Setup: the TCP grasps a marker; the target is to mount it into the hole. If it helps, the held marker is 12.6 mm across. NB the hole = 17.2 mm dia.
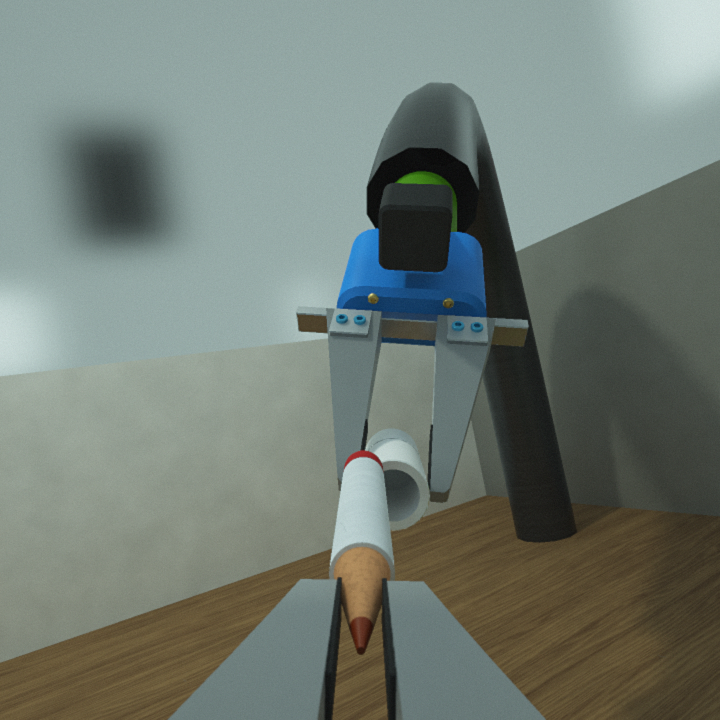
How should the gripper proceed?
Swing the marker's tail end 2.3 degrees left and 2.6 degrees up in the image, pivoting on its leading end. Shift the marker 9.7 mm right and 9.0 mm down in the image. Then slide it straight in.
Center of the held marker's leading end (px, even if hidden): (363, 468)
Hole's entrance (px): (393, 495)
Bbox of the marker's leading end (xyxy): [347, 452, 379, 484]
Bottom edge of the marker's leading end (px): (363, 484)
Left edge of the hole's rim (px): (367, 495)
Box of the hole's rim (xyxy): [367, 469, 419, 521]
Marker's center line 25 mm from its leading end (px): (363, 494)
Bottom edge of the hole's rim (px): (393, 521)
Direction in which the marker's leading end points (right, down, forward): [0.02, -0.08, 1.00]
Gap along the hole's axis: 1.4 mm
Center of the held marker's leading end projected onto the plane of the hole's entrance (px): (363, 467)
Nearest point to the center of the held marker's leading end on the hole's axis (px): (393, 496)
